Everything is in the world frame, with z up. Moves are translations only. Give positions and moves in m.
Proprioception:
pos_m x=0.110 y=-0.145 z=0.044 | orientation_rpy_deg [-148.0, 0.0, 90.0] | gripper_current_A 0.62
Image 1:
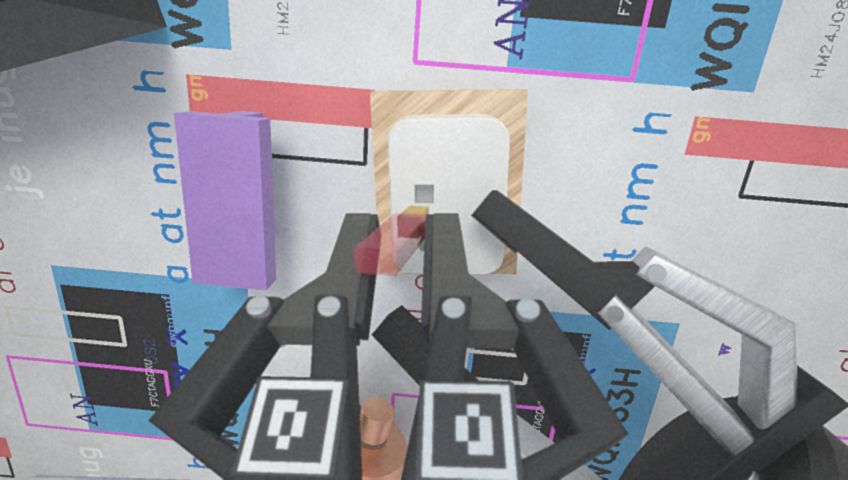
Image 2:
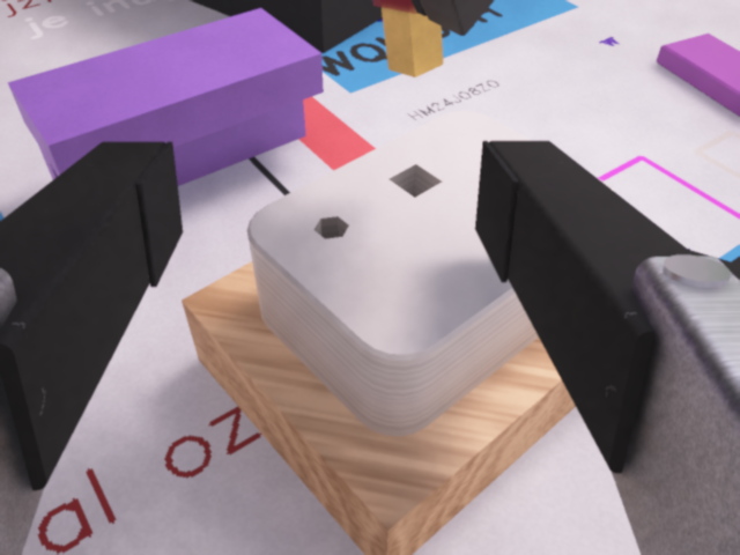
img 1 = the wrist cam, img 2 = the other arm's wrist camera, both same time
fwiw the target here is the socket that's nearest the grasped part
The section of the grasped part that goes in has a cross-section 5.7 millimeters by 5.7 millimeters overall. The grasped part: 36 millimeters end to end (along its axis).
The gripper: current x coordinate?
0.110
